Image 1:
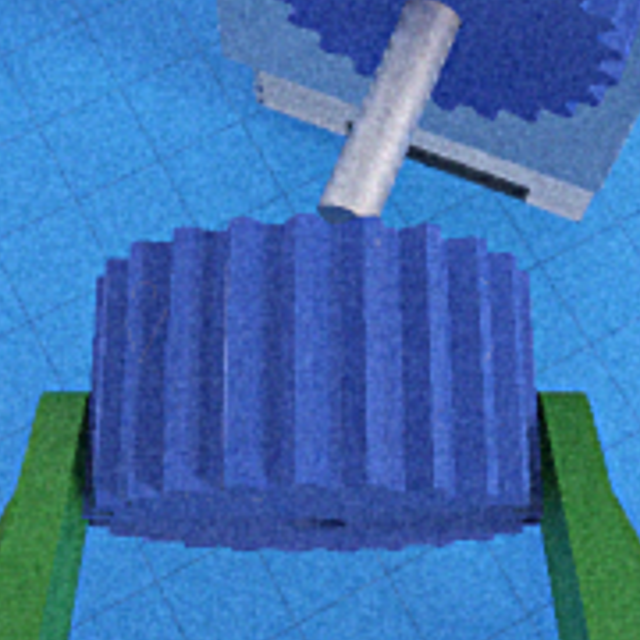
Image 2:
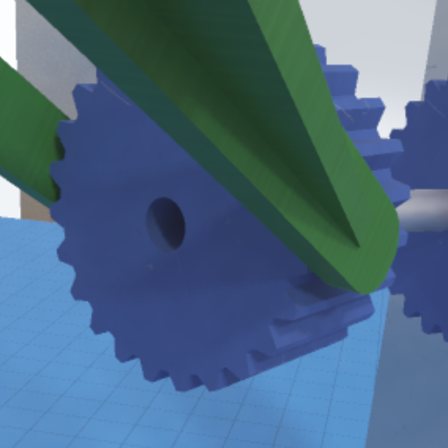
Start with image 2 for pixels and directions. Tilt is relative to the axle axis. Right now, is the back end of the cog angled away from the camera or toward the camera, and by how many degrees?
Toward the camera, 22 degrees

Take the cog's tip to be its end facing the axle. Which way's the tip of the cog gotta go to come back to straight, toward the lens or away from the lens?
Toward

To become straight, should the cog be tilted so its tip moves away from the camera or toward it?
It should be tilted so its tip moves toward the camera.

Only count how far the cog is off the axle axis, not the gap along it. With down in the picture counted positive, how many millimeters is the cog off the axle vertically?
-1 mm

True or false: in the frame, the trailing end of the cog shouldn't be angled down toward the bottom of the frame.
True
